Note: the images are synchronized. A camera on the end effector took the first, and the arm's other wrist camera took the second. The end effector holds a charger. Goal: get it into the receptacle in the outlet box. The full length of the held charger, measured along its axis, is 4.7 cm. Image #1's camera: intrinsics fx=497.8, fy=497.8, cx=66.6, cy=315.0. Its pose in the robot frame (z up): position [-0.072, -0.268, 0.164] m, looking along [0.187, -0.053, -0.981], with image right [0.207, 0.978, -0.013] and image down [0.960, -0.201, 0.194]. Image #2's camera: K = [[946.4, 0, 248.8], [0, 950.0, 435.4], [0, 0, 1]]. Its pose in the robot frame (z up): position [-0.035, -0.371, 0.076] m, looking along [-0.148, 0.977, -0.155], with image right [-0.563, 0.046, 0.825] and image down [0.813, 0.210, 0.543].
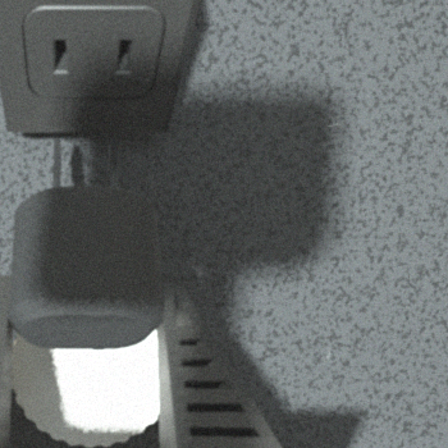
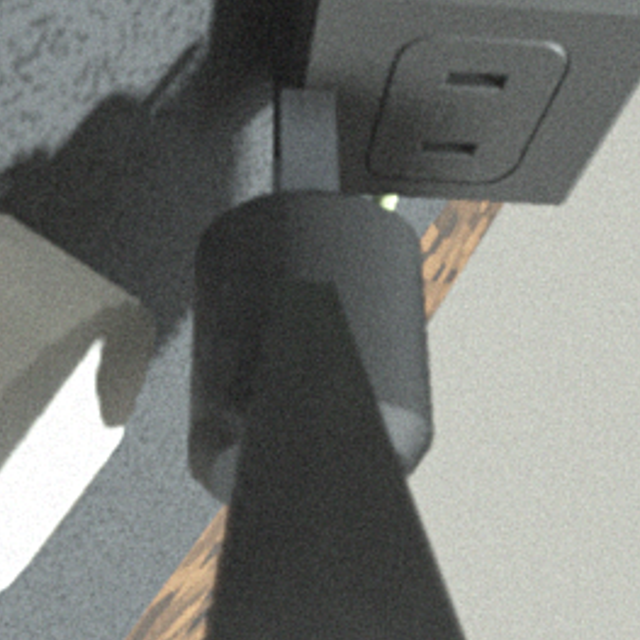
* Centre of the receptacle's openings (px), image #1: (92, 57)
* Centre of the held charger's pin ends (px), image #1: (84, 146)
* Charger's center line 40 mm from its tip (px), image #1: (85, 302)
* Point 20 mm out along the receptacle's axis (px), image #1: (93, 136)
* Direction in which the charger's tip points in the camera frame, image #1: [0.01, -0.93, 0.38]
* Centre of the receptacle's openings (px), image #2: (459, 117)
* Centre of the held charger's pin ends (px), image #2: (301, 128)
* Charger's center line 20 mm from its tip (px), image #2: (303, 265)
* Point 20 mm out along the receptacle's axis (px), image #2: (471, 248)
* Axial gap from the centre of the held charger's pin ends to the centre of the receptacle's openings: 4 mm
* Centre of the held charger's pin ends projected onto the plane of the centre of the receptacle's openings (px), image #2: (301, 102)
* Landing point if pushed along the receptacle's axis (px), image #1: (84, 132)

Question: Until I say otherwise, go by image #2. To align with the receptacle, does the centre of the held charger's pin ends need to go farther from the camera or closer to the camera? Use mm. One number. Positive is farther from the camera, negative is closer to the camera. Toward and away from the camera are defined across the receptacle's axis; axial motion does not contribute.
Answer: 6

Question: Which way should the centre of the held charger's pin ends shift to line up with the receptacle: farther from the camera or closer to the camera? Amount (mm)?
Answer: Farther, 6 mm

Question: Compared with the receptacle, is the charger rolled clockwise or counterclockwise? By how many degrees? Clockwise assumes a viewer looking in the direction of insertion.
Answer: 0°

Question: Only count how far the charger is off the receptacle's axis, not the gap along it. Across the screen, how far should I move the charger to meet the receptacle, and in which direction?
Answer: 20 mm to the right

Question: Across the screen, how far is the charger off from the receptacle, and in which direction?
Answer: 20 mm to the left

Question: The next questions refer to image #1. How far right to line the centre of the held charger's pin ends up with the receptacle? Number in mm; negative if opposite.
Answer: 2

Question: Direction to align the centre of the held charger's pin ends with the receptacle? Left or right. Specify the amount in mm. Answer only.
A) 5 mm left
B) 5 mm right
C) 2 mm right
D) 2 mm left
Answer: C
